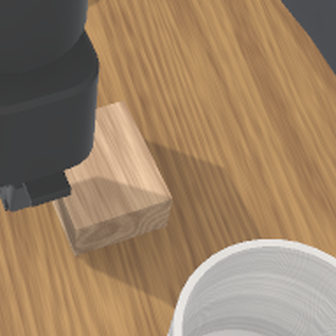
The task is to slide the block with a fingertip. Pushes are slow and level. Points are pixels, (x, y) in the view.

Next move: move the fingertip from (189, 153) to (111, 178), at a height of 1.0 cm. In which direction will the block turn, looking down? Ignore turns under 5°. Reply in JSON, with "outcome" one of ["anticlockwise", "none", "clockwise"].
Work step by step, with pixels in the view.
In the view, it goes mostly left.
The center of mass is at (99, 177). Projected to the push's height, it's at (99, 182).
The push's line passes through the center of mass.
Pushing left, through the center of mass, slides it with almost no turn.
Answer: {"outcome": "none"}
